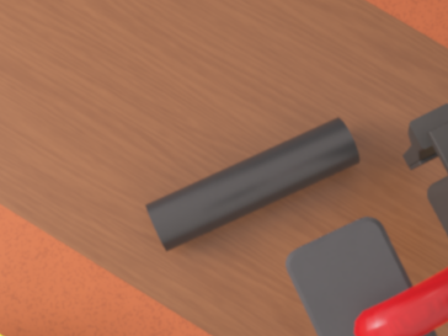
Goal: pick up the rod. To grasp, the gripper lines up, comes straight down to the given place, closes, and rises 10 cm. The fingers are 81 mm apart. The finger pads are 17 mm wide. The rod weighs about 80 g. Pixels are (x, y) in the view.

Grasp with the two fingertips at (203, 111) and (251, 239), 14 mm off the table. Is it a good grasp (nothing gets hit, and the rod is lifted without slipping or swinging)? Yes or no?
Yes
